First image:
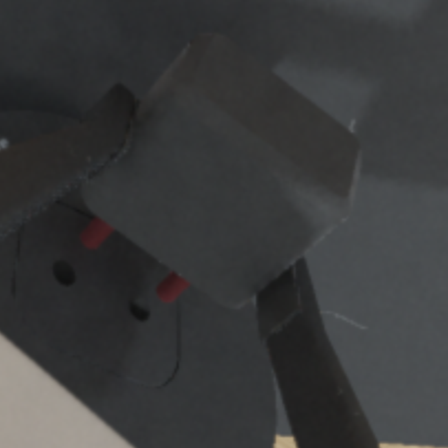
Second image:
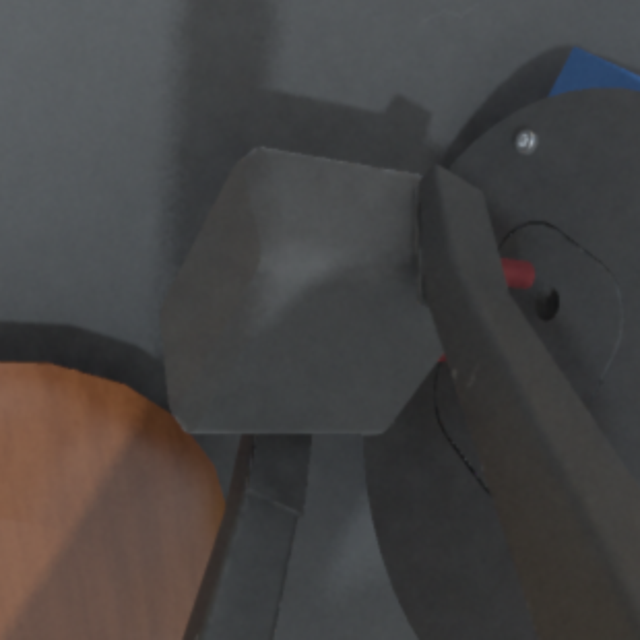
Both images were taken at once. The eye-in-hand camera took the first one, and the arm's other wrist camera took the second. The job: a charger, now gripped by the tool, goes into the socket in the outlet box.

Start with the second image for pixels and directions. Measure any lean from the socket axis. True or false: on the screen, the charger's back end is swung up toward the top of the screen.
False
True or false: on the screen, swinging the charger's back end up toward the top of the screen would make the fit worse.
False
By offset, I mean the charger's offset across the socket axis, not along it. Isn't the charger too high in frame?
Yes
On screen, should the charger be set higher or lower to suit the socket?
lower
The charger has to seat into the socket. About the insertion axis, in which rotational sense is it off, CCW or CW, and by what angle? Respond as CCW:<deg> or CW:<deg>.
CW:20.0
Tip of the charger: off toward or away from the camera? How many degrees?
Toward, 4.0°
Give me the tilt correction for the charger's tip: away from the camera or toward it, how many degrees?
Away from the camera, 4.0°
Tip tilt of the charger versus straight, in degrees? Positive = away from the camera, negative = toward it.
-4.0°
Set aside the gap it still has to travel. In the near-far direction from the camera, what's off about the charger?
It's too far from the camera.
